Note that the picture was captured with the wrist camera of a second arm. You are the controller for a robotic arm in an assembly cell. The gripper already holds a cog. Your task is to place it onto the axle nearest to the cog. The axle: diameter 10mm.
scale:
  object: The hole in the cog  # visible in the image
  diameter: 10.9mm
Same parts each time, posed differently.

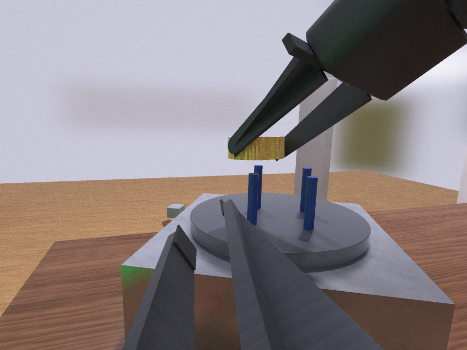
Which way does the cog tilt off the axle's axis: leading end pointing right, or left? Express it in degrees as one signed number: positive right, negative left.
2

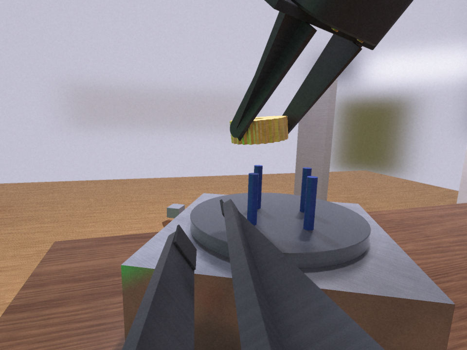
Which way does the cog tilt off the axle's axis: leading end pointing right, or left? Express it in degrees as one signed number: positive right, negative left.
6

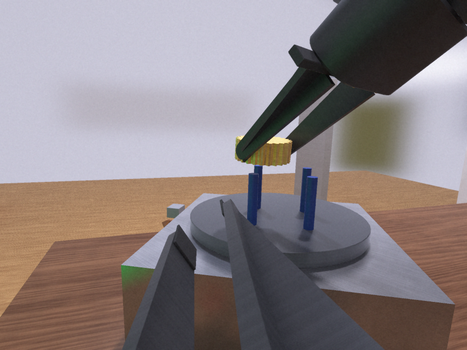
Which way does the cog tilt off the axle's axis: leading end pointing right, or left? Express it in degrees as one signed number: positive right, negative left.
-2

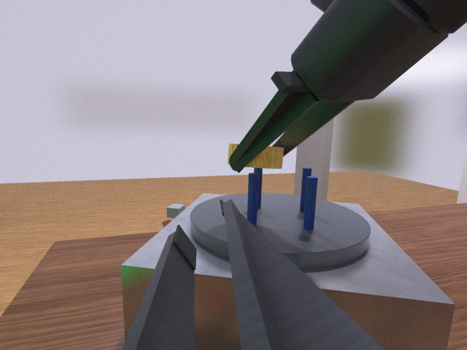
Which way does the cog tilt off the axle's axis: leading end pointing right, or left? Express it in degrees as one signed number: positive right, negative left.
-3

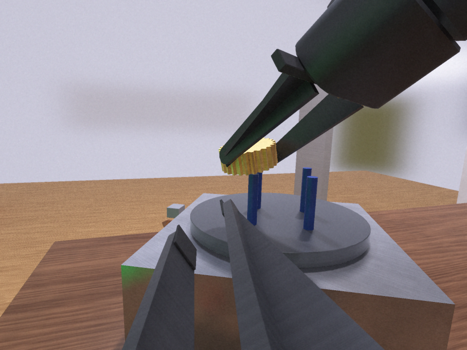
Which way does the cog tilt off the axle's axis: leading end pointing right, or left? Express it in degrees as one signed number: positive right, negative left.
10

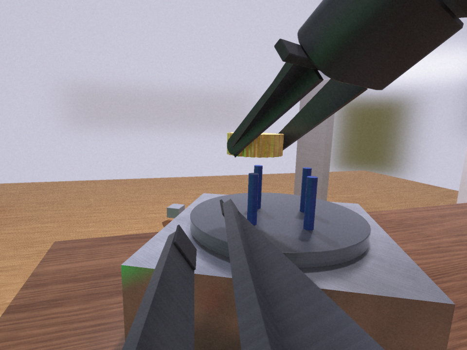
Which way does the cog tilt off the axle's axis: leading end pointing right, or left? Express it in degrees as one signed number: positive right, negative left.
0
